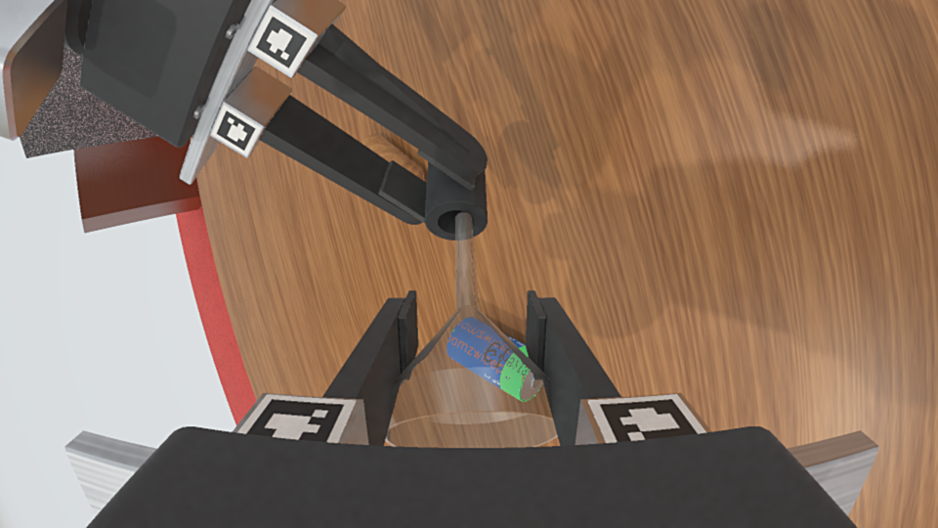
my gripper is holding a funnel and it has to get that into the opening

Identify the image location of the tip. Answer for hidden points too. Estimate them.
(463, 217)
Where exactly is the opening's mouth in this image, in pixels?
(456, 222)
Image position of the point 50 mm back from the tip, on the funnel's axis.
(469, 356)
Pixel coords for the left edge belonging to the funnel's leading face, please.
(455, 218)
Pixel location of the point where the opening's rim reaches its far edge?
(456, 233)
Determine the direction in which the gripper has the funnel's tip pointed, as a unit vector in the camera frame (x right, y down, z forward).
[-0.04, -0.81, 0.58]
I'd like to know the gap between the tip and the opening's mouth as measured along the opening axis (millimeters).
1.8 mm
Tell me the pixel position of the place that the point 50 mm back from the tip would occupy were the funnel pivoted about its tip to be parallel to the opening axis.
(465, 359)
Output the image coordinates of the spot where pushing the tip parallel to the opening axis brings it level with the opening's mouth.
(463, 213)
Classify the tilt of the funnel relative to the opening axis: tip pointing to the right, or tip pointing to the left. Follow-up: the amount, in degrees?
Left, 1 degree
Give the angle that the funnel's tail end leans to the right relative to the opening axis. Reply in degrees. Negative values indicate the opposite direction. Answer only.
+1
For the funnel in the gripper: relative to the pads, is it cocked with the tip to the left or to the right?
Left
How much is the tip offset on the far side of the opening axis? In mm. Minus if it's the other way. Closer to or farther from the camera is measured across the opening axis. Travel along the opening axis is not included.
-4.6
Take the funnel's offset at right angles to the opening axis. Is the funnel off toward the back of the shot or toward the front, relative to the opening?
Toward the front
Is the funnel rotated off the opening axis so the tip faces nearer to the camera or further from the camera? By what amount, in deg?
Further, 2 degrees
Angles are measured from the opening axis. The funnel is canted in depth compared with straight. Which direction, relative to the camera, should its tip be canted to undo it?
Toward the camera
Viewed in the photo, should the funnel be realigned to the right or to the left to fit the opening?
Left
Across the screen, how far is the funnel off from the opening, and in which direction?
2.5 mm to the right
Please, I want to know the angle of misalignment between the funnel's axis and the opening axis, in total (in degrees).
2 degrees
